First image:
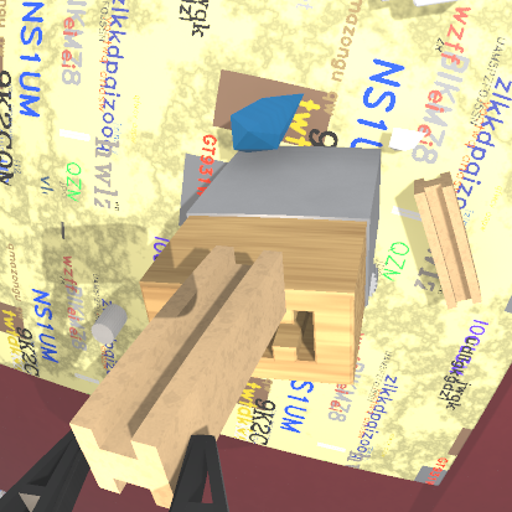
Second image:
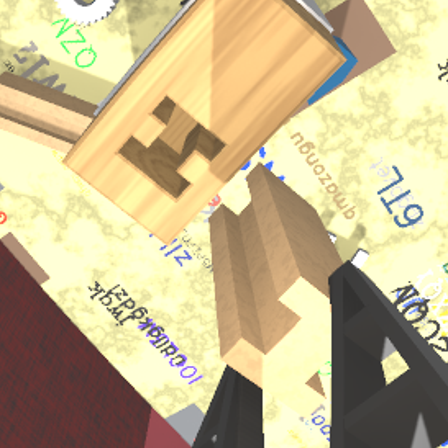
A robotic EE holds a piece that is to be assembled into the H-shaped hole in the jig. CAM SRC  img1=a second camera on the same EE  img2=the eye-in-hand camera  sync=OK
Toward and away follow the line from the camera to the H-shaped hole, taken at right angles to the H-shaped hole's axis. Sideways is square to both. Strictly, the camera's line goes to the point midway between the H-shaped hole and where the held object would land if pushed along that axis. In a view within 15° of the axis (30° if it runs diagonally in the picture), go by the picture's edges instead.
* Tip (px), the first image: (251, 278)
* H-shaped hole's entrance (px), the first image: (282, 336)
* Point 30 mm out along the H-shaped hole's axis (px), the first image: (265, 388)
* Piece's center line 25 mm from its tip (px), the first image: (223, 319)
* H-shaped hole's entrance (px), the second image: (171, 149)
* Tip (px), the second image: (262, 213)
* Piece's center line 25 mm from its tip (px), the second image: (270, 242)
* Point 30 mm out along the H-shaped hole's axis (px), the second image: (159, 182)
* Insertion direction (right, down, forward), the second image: [-0.03, -0.44, 0.90]
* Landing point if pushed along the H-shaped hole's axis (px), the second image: (262, 200)
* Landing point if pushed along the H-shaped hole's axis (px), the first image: (259, 262)
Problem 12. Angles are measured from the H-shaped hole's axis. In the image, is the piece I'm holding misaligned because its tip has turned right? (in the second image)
No
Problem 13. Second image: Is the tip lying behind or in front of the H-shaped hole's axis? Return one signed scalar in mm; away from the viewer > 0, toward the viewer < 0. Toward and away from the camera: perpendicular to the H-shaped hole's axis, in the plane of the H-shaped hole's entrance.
+12.9
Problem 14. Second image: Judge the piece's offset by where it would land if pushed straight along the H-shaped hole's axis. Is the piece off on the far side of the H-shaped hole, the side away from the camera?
Yes
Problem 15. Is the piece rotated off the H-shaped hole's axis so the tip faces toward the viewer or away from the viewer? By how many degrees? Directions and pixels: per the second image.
5 deg away
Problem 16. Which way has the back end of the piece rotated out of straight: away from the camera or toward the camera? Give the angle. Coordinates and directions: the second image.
Toward the camera, 5°
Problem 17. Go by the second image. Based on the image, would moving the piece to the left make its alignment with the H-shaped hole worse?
No
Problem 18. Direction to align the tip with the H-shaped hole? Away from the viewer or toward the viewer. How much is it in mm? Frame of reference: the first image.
28.7 mm away
